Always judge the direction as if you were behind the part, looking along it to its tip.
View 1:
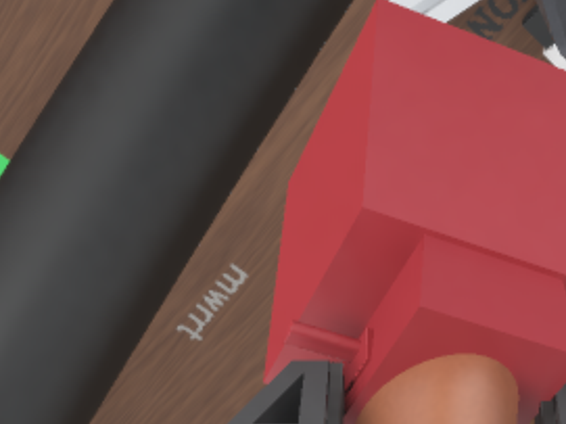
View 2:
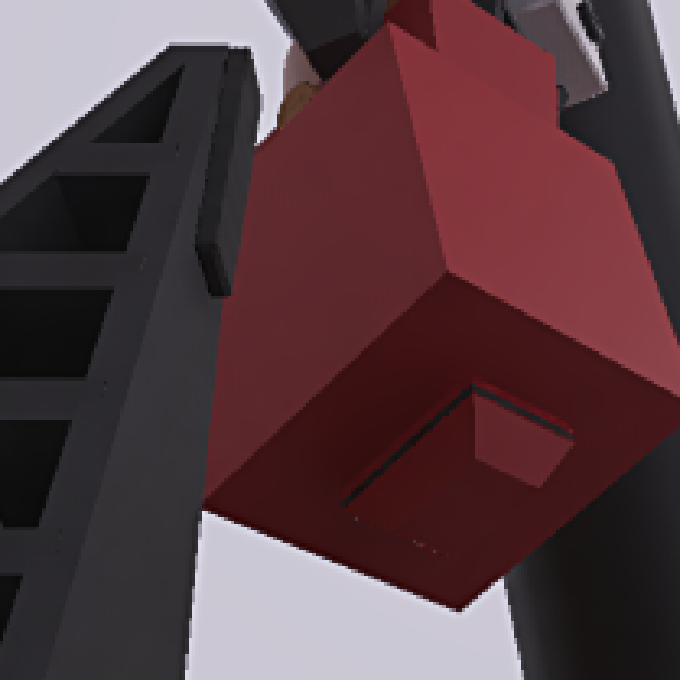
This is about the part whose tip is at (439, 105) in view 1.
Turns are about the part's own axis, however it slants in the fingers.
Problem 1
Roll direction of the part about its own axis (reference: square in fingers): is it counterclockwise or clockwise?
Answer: clockwise
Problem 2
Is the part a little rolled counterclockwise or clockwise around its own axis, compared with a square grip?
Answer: clockwise
